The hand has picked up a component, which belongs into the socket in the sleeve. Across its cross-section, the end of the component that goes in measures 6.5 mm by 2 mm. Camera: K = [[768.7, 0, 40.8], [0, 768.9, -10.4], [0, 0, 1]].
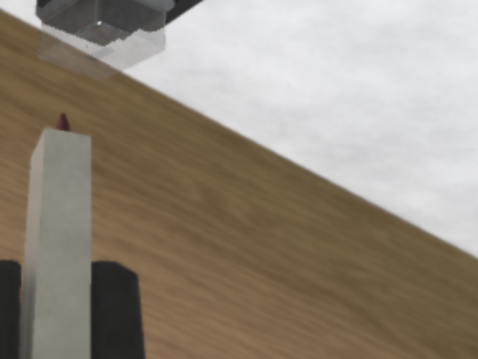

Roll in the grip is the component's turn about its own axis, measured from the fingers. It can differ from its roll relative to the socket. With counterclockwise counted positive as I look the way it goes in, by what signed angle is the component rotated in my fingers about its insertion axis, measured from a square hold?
-14°

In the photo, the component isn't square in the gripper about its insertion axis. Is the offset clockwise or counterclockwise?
Clockwise

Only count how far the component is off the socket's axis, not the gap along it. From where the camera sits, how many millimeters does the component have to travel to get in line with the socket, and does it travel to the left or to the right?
6 mm, to the right

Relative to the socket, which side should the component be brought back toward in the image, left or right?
Right

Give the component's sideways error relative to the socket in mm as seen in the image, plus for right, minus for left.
-6 mm

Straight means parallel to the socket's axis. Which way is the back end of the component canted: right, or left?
It's canted right.

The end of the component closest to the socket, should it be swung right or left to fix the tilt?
It should be swung right.

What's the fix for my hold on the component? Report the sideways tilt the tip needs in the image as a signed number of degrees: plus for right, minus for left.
3°

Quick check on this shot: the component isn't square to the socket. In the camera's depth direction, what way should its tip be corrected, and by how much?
Toward the camera, 15°

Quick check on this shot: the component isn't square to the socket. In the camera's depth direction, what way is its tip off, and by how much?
Away from the camera, 15°

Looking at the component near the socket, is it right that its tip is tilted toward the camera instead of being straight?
No

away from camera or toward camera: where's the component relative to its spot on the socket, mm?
away from camera, 5 mm

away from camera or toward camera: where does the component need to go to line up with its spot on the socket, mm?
toward camera, 5 mm

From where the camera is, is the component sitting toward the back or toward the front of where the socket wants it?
back

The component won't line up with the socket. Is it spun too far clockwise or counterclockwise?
It's spun 19° too far counterclockwise.

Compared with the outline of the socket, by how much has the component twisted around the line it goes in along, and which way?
Anticlockwise, 19°.

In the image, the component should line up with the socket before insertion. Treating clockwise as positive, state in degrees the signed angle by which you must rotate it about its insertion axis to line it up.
+19°
